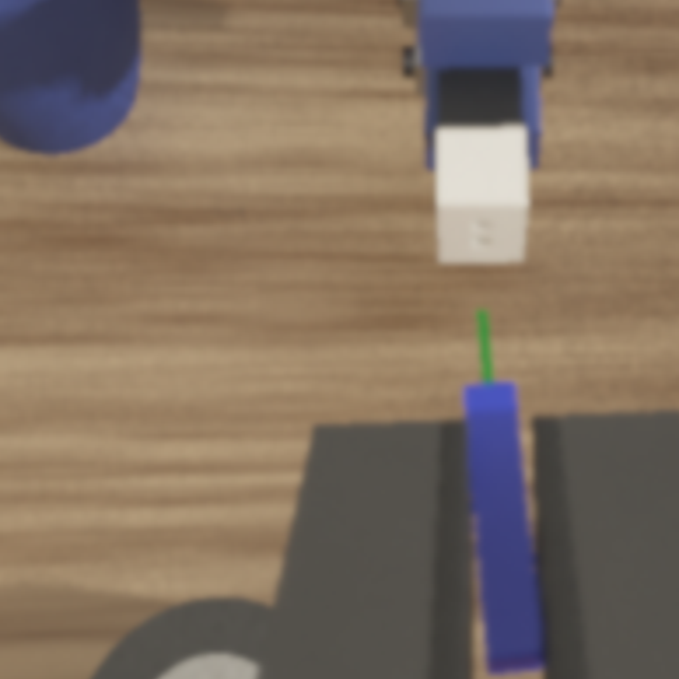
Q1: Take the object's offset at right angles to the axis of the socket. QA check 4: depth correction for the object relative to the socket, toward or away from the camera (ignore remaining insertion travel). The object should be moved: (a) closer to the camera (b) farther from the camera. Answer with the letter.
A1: b

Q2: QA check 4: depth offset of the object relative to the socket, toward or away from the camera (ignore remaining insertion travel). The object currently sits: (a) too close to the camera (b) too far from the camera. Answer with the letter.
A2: a

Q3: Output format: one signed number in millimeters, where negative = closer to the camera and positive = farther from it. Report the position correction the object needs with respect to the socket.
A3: 2.9

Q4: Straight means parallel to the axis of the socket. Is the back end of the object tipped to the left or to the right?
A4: right
